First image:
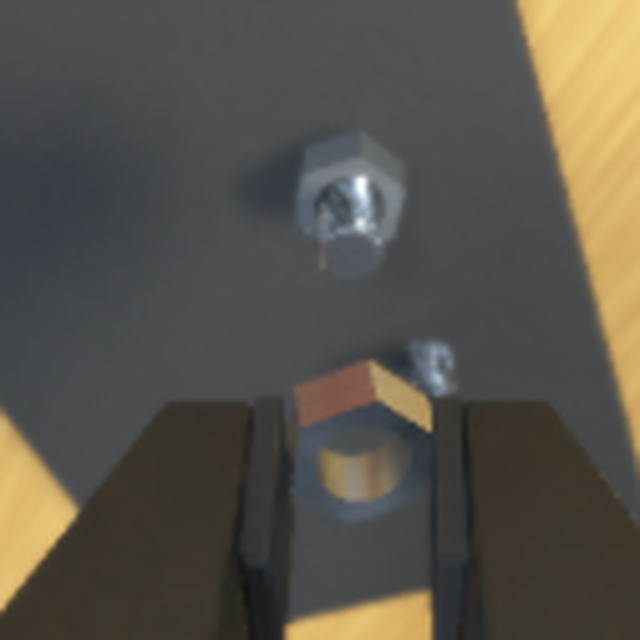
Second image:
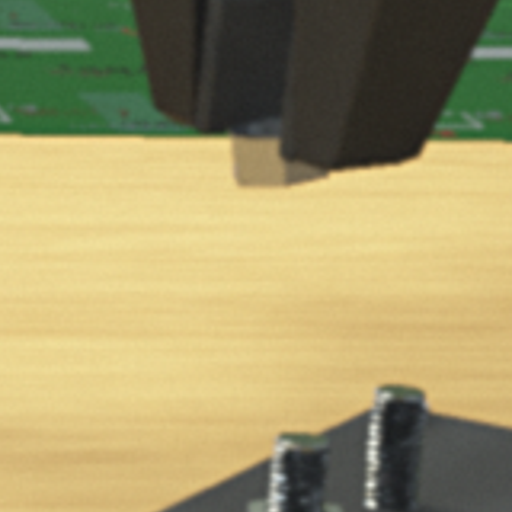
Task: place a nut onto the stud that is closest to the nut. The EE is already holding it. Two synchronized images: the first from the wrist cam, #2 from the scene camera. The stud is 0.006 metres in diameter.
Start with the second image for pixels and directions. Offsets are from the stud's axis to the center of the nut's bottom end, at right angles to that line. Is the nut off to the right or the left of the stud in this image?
The left
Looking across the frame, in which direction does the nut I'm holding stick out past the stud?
To the left.
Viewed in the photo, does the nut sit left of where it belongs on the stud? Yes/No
Yes
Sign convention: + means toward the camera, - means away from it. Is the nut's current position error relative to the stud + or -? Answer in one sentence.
The error is +.
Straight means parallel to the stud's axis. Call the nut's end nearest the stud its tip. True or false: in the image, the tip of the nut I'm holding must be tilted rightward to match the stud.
False
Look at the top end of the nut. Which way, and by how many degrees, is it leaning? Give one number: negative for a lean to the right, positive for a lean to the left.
+9°
